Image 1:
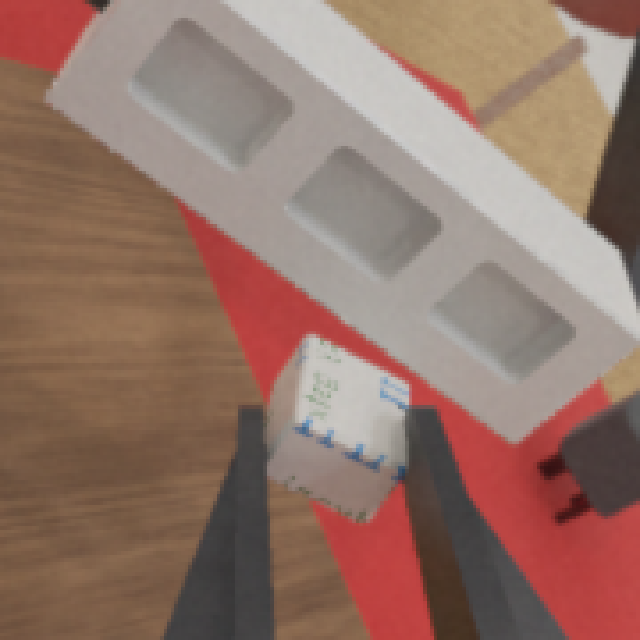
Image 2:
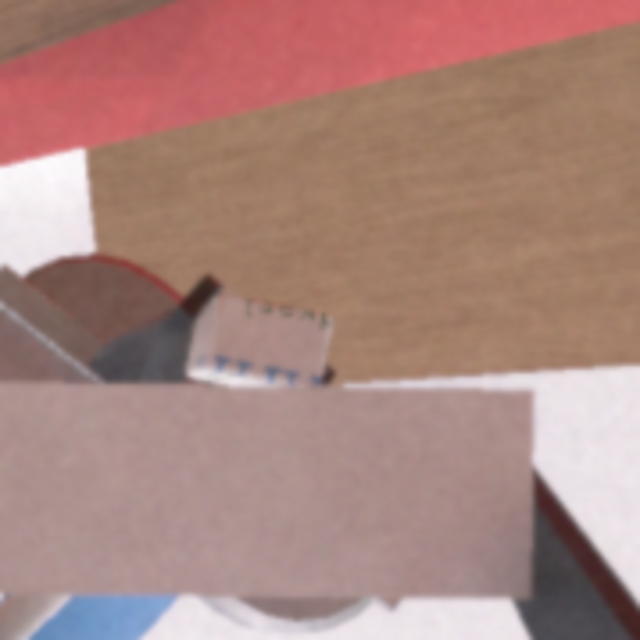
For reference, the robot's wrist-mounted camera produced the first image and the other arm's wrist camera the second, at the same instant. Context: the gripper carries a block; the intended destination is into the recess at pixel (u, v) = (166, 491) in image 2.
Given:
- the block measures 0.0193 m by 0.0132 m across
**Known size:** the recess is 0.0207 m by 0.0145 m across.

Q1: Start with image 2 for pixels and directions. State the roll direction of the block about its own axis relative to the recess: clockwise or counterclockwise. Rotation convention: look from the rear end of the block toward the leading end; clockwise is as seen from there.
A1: Counterclockwise
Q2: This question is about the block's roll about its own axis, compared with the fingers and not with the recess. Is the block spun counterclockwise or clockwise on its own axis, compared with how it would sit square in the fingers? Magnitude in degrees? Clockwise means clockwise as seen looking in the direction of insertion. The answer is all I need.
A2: 27 degrees clockwise
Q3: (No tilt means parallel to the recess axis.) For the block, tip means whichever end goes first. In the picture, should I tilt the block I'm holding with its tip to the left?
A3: Yes
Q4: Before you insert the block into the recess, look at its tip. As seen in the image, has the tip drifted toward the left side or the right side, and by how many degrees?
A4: The right side, 3 degrees
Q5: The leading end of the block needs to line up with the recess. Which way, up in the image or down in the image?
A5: Down
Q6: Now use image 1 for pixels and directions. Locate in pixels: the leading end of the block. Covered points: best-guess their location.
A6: (340, 385)
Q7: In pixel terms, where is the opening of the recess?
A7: (363, 217)
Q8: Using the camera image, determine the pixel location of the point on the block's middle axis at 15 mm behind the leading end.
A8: (334, 440)
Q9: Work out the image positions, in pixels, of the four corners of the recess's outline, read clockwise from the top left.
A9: (343, 140), (448, 225), (382, 288), (279, 209)
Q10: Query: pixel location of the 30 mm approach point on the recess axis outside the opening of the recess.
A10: (361, 327)
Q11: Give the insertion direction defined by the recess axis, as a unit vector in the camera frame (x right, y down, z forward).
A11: [0.08, -0.60, 0.80]
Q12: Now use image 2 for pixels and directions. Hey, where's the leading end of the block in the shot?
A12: (270, 341)
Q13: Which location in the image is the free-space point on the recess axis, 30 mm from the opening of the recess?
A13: (154, 482)
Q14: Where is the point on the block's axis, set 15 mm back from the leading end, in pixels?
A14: (252, 348)
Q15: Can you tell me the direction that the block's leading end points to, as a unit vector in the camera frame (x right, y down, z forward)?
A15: [0.07, 0.01, -1.00]
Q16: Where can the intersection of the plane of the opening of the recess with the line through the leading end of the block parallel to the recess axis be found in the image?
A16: (272, 341)
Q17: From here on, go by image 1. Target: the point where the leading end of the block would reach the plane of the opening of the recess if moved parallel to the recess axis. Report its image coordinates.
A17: (341, 378)
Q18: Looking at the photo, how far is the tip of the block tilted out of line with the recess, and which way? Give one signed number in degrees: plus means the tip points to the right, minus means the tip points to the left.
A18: 2°
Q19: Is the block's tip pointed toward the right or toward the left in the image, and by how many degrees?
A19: Toward the right, 2°
